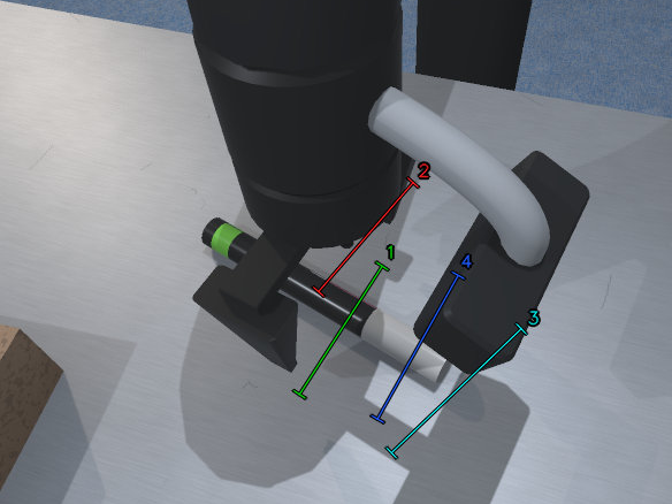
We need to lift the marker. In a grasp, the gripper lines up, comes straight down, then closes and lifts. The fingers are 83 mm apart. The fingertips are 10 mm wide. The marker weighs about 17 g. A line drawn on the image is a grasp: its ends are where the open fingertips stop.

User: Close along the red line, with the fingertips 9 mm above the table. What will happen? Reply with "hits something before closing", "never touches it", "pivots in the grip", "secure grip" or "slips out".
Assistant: hits something before closing
